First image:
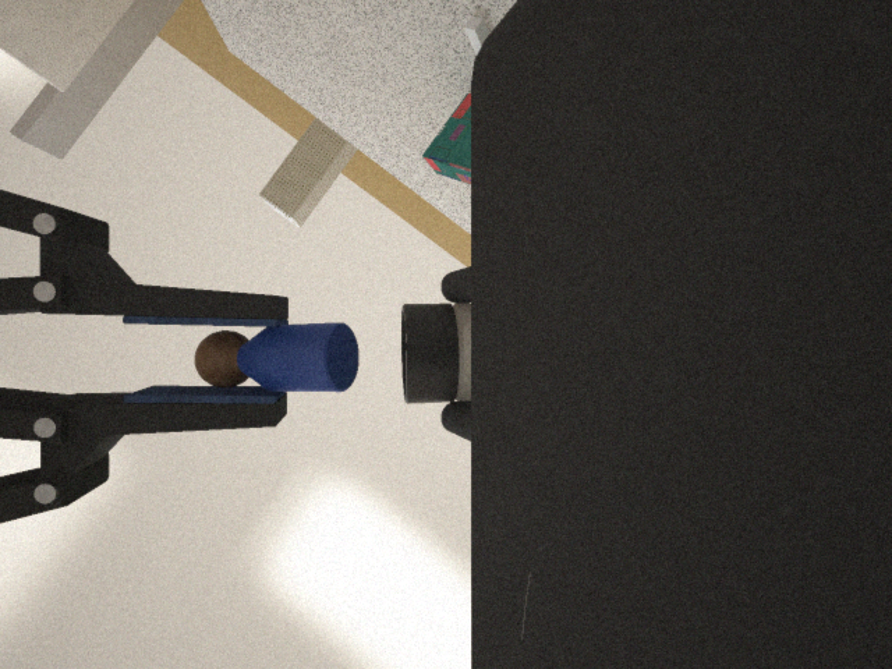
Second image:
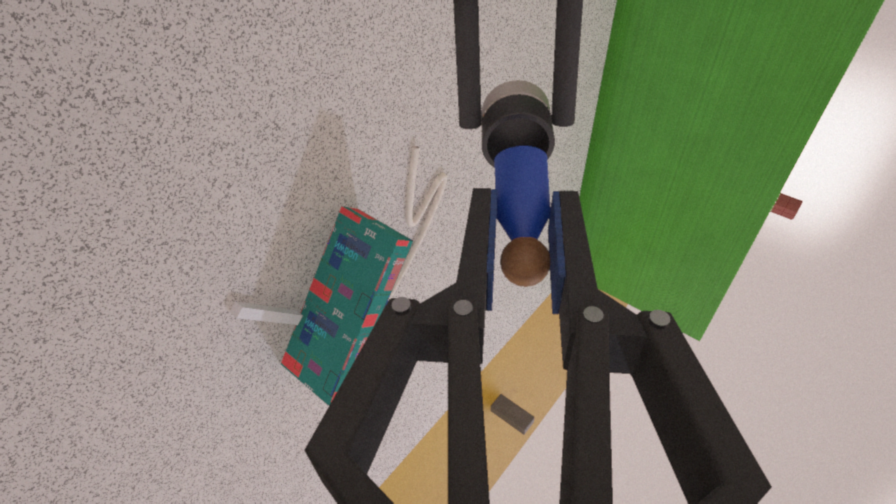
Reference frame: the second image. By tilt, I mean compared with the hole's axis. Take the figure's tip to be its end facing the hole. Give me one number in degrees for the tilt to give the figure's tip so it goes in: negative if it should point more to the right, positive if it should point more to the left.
+2°
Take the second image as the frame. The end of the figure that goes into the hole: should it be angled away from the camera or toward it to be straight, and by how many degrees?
Away from the camera, 25°
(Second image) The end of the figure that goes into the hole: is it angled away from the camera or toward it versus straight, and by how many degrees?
Toward the camera, 25°
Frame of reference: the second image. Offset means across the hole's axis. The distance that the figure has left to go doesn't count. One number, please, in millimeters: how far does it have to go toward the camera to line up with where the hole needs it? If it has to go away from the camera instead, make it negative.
-5.1 mm
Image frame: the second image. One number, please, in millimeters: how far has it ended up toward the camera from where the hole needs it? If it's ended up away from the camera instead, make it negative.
+5.1 mm
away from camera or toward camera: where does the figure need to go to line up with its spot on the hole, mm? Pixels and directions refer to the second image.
away from camera, 5.1 mm
